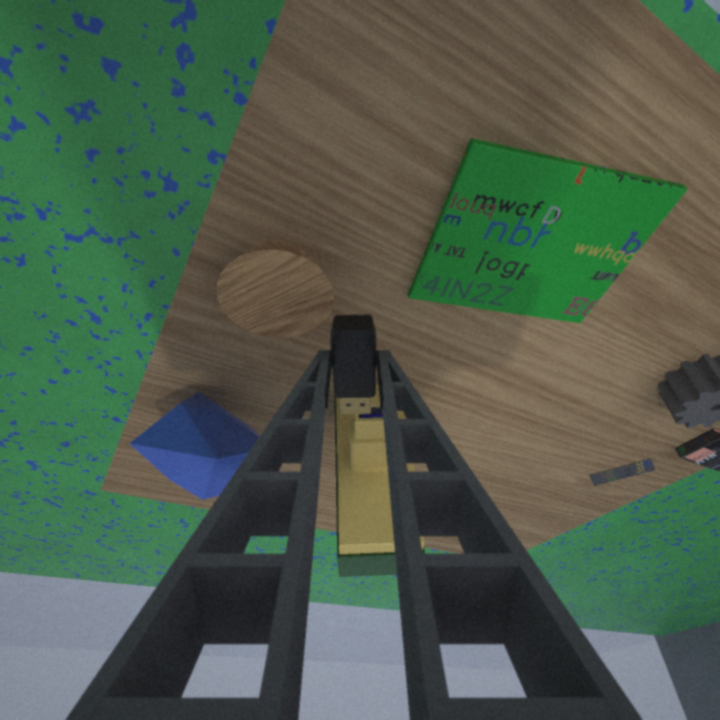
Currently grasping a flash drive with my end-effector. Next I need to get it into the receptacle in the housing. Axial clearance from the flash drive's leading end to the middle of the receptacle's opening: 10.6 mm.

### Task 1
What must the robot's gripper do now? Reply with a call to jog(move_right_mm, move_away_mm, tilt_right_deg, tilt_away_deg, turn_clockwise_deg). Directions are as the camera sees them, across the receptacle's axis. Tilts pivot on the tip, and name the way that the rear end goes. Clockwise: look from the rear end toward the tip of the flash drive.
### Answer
jog(7.4, 6.1, 1, -4, -2)
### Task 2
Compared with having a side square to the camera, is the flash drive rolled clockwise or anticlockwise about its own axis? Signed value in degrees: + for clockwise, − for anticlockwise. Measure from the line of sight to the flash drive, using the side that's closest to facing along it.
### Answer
1
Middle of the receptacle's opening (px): (373, 412)
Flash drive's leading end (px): (355, 409)
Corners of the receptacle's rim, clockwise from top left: (358, 408), (388, 407), (389, 417), (359, 418)
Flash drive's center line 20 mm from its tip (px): (354, 374)
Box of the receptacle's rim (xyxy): [358, 407, 389, 418]
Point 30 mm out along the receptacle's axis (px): (375, 366)
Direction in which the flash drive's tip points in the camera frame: [0.02, 0.70, 0.71]
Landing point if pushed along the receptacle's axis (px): (355, 424)
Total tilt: 4°
